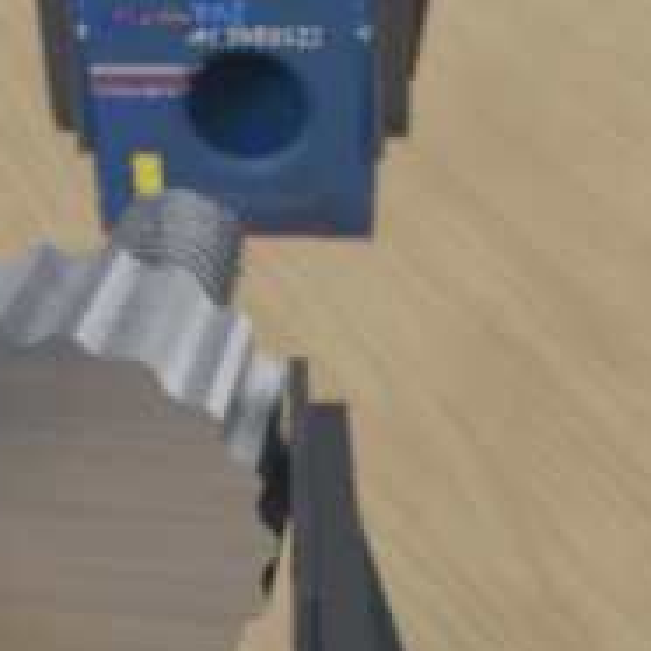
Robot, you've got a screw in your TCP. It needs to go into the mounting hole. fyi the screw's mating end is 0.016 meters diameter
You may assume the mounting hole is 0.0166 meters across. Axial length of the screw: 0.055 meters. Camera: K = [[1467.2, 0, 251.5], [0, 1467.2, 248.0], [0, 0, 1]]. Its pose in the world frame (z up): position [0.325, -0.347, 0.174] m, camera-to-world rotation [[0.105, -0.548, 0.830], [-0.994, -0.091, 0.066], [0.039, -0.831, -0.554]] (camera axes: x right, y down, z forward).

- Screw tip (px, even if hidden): [181, 247]
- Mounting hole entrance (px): [245, 112]
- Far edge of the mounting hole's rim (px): [232, 163]
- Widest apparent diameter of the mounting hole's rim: 125 px
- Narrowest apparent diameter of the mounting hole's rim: 107 px
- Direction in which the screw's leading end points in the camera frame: [0.16, -0.43, 0.89]
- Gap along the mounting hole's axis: 30.4 mm
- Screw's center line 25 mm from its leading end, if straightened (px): [145, 389]
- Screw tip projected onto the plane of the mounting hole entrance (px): [214, 115]
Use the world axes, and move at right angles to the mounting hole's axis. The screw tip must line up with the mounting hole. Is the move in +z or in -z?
+z
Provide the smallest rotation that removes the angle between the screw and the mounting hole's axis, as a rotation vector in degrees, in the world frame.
[0, -9, 3]
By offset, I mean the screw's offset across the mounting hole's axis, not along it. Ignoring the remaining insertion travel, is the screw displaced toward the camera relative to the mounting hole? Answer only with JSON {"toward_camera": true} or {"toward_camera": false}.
{"toward_camera": false}
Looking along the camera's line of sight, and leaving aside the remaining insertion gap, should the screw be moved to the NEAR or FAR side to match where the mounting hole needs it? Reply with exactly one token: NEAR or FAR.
NEAR
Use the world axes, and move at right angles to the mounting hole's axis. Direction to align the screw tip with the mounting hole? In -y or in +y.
-y
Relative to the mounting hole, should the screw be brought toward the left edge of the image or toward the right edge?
It should be brought toward the right edge.
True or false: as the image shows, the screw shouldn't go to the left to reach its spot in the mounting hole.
True
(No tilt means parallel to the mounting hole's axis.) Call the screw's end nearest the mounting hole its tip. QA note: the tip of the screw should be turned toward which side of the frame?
Left
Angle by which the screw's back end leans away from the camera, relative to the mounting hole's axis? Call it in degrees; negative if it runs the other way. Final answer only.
-9
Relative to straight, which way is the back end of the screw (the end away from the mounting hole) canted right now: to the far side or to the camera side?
Camera side
